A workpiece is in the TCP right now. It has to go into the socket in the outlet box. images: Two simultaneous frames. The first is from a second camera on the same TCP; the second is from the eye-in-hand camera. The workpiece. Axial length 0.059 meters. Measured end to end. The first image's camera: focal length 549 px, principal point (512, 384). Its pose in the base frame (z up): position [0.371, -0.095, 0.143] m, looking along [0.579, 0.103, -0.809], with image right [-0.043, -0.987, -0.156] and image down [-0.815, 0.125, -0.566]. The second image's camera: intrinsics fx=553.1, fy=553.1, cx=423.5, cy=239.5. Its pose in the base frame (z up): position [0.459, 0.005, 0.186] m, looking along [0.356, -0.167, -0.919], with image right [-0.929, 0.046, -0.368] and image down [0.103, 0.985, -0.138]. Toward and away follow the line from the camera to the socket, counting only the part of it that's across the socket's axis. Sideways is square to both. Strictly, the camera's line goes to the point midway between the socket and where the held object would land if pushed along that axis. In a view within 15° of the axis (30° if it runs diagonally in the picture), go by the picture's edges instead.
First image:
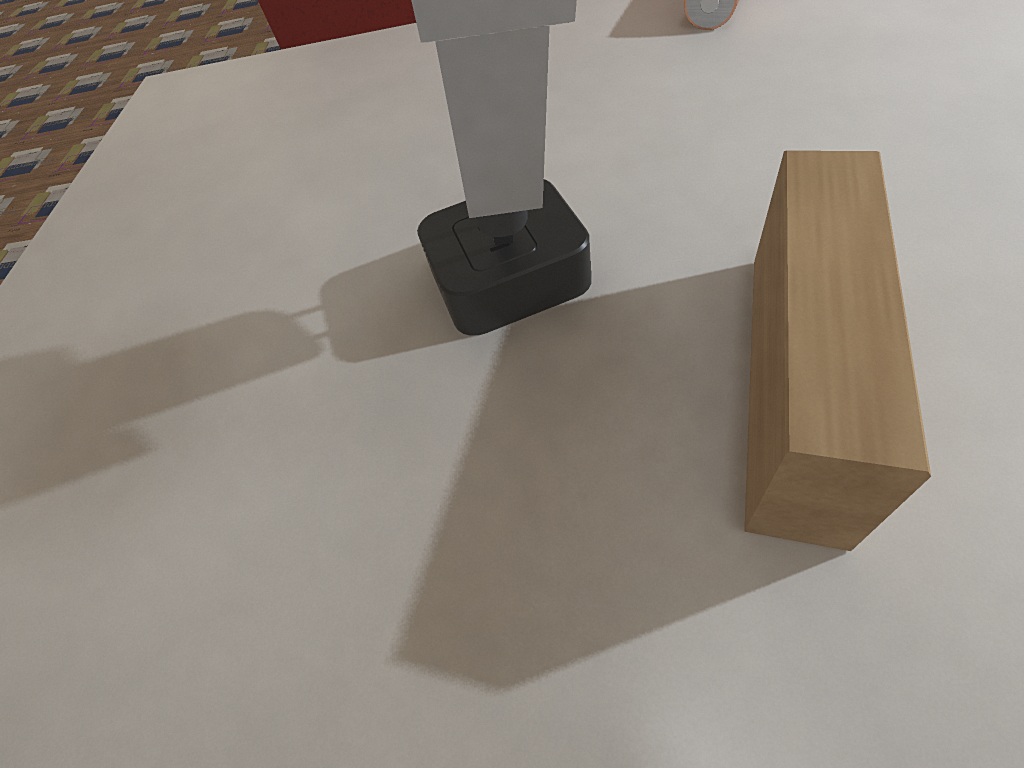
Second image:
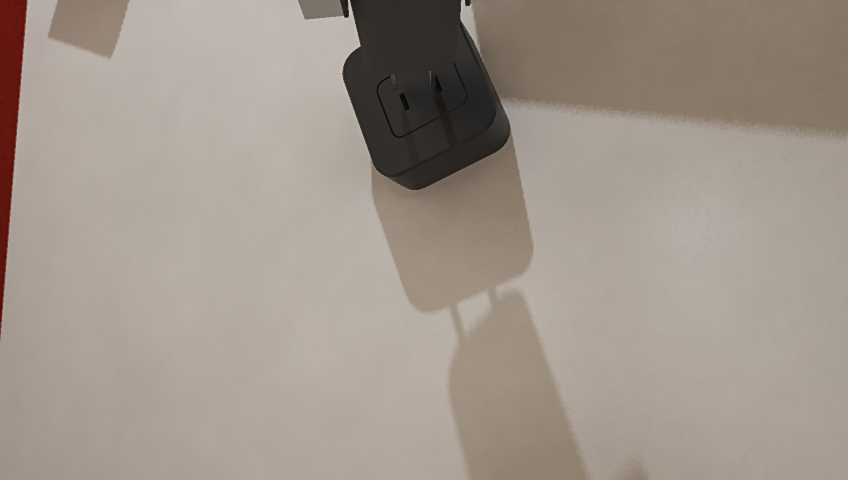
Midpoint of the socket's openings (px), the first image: (493, 236)
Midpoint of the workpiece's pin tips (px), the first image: (501, 226)
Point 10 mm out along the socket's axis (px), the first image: (487, 212)
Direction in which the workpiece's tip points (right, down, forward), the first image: [0.03, 0.26, 0.96]
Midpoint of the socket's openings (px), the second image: (420, 92)
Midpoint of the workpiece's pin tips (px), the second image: (413, 81)
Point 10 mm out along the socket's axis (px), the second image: (408, 80)
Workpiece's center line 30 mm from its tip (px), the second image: (408, 24)
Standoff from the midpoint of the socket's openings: 2.7 mm
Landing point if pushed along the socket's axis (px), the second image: (416, 84)
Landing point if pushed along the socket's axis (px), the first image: (502, 232)
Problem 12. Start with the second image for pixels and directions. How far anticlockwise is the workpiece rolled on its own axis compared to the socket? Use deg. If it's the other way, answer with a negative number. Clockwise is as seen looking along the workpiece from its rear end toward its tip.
-14.7
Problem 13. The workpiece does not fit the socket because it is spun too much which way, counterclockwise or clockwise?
clockwise
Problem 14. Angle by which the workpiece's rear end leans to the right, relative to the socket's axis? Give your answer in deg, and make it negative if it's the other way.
+19.4
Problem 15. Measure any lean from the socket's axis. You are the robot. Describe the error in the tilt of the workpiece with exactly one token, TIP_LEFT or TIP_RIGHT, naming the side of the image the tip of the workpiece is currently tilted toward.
TIP_LEFT
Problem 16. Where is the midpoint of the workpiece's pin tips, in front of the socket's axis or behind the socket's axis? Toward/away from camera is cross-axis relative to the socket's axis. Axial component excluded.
Behind
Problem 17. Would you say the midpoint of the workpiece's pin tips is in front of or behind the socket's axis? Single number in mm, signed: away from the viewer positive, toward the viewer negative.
+3.3
